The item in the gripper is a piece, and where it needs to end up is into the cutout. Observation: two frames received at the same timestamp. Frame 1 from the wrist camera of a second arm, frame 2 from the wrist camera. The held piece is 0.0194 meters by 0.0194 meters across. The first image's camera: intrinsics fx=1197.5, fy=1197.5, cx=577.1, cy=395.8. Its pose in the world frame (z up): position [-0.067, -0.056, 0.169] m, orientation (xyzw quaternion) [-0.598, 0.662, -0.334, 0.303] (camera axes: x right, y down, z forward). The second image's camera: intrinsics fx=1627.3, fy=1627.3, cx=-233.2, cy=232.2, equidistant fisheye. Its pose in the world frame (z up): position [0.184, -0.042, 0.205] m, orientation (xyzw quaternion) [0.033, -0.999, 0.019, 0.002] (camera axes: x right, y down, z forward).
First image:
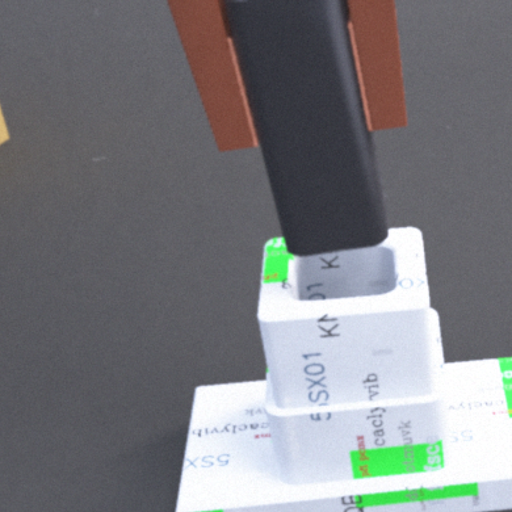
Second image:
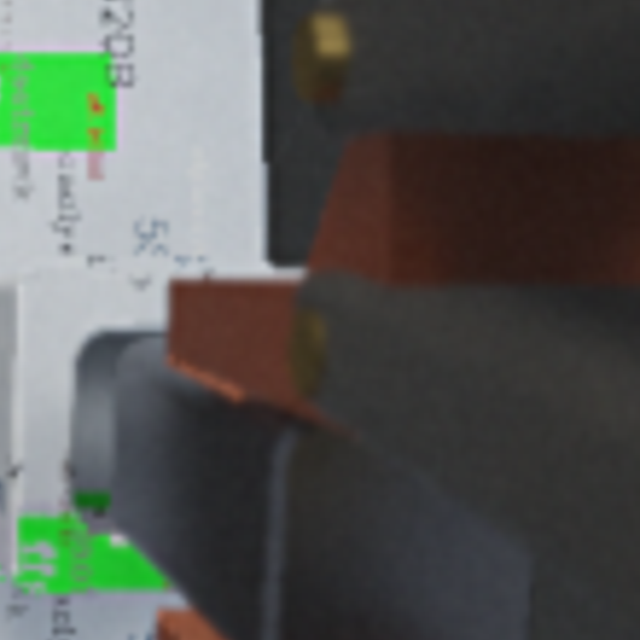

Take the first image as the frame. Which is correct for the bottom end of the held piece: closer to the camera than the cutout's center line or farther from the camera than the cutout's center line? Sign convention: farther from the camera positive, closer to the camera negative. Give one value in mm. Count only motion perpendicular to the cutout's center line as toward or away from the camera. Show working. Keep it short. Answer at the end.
The first image: tip at (338, 229), cutout at (343, 270)
The second image: tip at (212, 440), cutout at (175, 433)
Let g be the gap along the axis, d the offset away from the first image's camera, and s the offset to the right in the first image
s ≈ 0.1 mm
In the first image it looks 7.9 mm out along the axis: 0.87 g + 0.5 d = 7.9
In the second image it looks 3.5 mm out along the axis: 0.27 g - 0.9 d - 0.36 s = 3.5
Solving: g = 9.7 mm, d = -1.0 mm
Answer: -1.0
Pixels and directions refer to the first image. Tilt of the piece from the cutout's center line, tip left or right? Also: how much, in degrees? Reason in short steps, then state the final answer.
Tip at (338, 229)
30 mm back along its center line: (305, 80)
If it were straight, that would be at (318, 79)
The difference has a component of 12.6 px left
At about 5.73 px/mm, that's 12.6 / 5.73 = 2.2 mm
Its rear end leans asin(2.2 / 30) = 4° that way, so its tip points right
Answer: 4° right
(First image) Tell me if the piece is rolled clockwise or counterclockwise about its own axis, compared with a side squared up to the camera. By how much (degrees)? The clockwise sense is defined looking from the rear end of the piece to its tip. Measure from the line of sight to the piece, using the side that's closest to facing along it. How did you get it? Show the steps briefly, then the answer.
Across its tip, its midline runs from (291, 236) to (385, 222)
Square to the camera, that would run from (291, 238) to (384, 220)
So it's rolled about 6° clockwise
Answer: 6° clockwise
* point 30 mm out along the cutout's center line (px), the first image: (324, 128)
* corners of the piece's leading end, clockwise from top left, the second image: (121, 344), (307, 343), (298, 532), (115, 537)
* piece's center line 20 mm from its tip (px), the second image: (278, 479)
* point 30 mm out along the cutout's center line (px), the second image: (268, 464)
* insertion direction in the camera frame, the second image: [-0.01, 0.04, 1.00]
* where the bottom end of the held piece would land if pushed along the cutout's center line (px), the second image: (185, 431)
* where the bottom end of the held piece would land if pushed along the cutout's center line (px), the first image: (344, 273)
